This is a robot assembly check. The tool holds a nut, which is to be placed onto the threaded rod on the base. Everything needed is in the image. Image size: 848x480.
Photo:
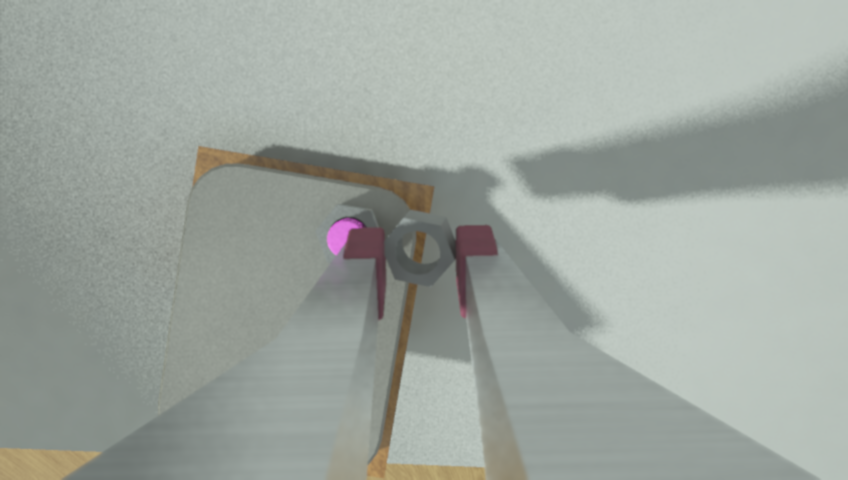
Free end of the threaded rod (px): (345, 239)
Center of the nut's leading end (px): (423, 242)
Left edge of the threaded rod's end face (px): (327, 239)
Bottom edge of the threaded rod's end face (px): (345, 257)
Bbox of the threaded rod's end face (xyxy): [327, 220, 364, 257]
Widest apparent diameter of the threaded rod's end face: 37 px
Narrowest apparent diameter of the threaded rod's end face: 36 px
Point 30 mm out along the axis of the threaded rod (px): (328, 252)
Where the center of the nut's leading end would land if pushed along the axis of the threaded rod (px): (423, 241)
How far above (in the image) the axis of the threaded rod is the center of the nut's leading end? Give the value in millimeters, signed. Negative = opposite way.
0
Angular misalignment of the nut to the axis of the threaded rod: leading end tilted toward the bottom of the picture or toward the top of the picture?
Up
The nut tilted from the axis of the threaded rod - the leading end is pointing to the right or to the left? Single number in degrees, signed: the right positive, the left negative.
11
